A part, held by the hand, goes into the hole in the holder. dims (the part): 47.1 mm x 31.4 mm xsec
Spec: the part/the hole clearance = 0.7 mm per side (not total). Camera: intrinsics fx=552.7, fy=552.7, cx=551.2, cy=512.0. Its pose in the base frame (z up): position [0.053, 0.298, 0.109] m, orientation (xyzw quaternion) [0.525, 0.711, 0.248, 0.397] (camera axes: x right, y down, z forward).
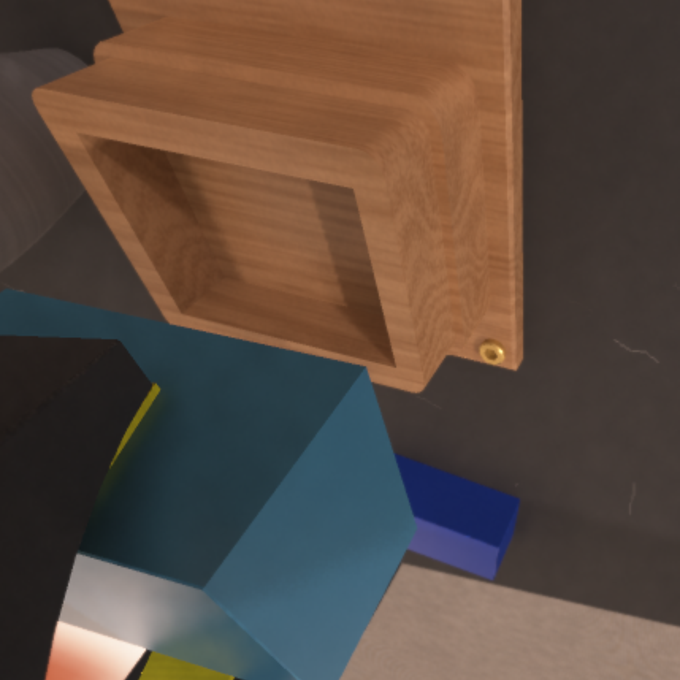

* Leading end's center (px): (238, 422)
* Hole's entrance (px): (252, 262)
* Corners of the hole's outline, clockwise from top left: (76, 132), (353, 188), (396, 368), (181, 313)
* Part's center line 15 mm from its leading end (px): (165, 507)
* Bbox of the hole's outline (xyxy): [76, 132, 396, 368]
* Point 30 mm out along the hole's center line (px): (126, 369)
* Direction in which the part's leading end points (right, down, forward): [0.27, -0.78, 0.56]
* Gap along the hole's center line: 33.1 mm
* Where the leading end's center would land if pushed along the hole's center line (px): (359, 290)
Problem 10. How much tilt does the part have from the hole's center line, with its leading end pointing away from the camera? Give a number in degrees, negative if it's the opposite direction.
+1
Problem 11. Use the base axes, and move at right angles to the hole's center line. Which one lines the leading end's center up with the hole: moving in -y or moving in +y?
-y
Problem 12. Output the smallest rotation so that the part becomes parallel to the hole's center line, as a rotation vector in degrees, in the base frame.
[2, 0, 0]
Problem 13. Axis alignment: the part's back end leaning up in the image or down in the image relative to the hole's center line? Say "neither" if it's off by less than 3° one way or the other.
neither
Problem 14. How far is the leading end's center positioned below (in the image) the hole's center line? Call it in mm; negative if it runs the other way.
+13.9
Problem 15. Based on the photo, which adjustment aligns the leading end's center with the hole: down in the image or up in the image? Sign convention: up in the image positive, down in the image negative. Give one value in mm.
+13.9
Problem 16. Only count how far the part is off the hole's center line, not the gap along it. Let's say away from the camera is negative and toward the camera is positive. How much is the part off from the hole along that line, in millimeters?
+15.0 mm
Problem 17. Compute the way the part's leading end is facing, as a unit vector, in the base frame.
[0.00, -0.03, -1.00]
